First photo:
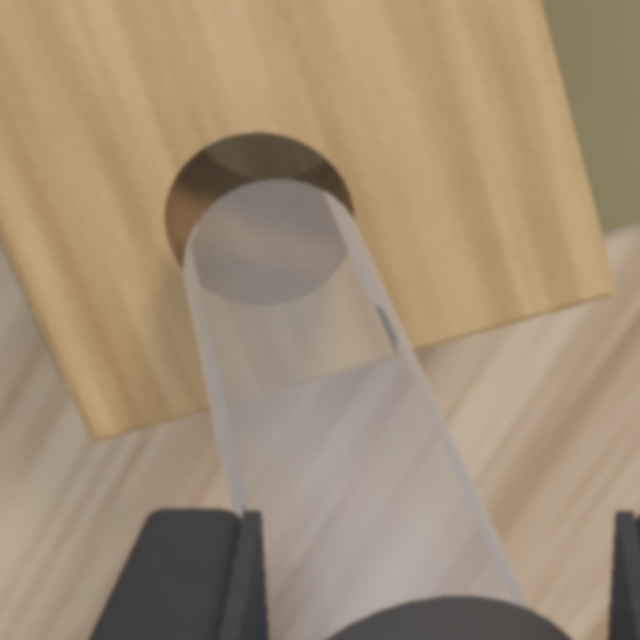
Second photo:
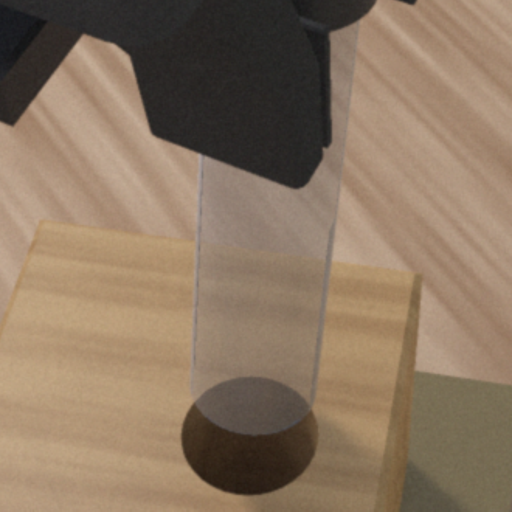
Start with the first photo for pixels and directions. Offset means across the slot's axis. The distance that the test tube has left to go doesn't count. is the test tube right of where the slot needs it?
yes

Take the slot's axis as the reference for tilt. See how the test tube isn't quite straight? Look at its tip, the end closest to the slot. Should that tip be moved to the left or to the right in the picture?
Right

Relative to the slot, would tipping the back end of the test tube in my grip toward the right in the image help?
No
